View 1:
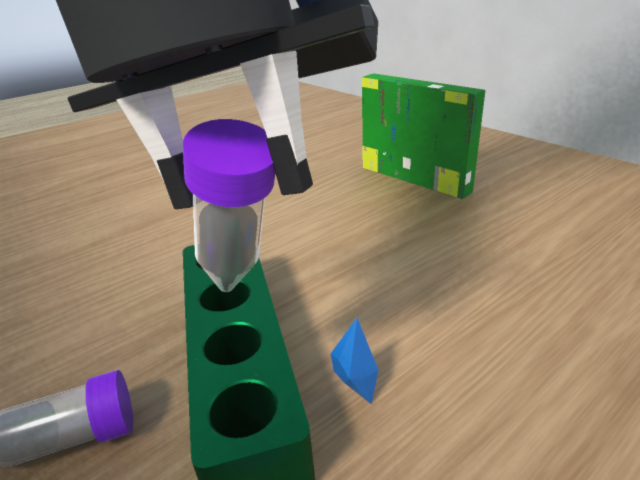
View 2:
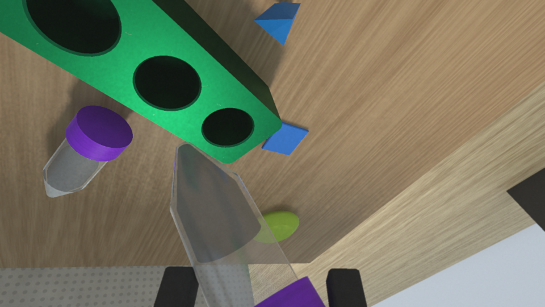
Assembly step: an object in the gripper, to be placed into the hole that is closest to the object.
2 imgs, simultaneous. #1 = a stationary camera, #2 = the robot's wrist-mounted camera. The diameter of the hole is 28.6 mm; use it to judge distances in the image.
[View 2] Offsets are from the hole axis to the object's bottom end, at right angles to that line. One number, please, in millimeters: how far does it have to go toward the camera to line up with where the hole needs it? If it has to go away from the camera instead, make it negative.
+1.6 mm
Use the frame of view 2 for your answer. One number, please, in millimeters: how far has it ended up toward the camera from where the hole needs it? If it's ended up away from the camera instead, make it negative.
-1.6 mm
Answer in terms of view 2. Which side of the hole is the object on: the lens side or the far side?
the far side
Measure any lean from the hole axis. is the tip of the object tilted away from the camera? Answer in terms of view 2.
no
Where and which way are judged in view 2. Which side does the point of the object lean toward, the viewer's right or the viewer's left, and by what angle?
The viewer's left, 19°
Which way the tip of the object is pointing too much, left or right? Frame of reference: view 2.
It points too much to the left.
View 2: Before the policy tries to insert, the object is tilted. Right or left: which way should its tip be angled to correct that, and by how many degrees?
Right, 19 degrees
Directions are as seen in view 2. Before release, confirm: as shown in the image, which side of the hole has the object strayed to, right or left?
Right
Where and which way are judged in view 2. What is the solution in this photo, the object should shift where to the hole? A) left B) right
A
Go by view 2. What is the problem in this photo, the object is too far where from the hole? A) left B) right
B
